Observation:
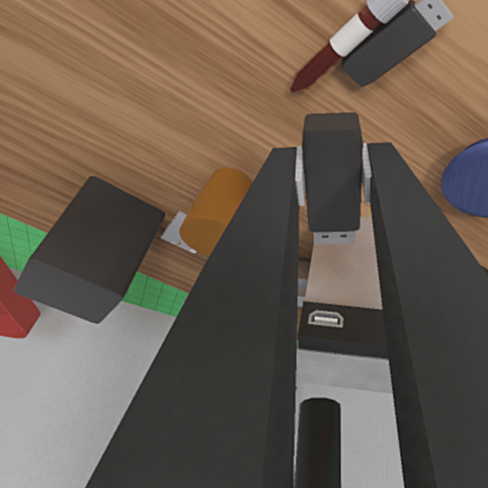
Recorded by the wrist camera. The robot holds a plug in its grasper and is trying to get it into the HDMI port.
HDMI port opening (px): [326, 318]
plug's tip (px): [334, 239]
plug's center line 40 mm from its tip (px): [332, 148]
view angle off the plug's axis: 40 degrees
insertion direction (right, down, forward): [0.00, 0.73, 0.69]
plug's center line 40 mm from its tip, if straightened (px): [336, 153]
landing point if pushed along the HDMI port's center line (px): [331, 338]

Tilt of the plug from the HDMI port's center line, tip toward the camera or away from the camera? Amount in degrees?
toward, 4 degrees

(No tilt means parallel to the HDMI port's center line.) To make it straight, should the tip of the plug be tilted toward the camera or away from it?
The tip should be tilted 4° away from the camera.

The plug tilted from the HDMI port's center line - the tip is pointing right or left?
right

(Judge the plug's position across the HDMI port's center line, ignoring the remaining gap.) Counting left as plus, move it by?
3 mm

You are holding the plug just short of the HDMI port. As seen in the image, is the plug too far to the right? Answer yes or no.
Yes

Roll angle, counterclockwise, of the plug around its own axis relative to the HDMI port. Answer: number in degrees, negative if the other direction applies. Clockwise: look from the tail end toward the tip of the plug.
7

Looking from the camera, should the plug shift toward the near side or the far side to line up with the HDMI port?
Far side

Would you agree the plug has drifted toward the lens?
Yes
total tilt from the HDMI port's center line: 4 degrees
